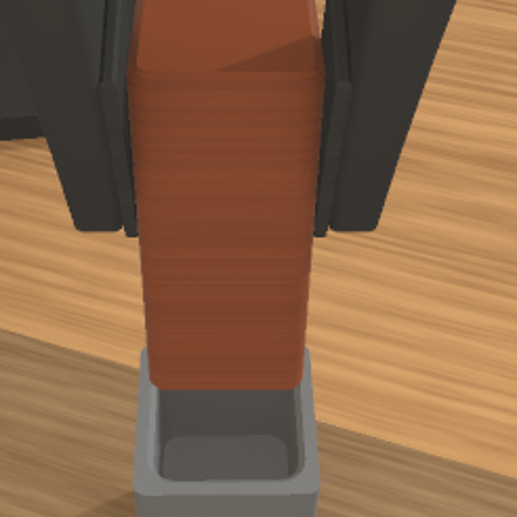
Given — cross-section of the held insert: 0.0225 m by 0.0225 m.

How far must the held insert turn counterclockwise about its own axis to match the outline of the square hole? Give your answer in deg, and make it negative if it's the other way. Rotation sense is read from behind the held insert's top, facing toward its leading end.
1
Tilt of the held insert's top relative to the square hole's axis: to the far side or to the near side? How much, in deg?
Far side, 6°
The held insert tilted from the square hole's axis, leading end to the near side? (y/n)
Yes
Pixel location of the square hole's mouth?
[225, 414]
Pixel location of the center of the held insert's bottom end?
[225, 338]
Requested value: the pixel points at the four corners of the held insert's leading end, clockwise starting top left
[163, 293], [288, 293], [295, 389], [156, 389]
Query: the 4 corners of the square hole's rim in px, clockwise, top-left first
[157, 358], [292, 357], [300, 476], [152, 477]
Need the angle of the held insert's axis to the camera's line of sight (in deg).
44°
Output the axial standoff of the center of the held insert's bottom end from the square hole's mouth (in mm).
20.4 mm
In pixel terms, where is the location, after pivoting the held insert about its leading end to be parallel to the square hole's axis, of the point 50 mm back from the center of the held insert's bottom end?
[226, 76]
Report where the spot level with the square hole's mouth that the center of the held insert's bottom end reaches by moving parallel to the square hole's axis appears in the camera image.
[225, 413]
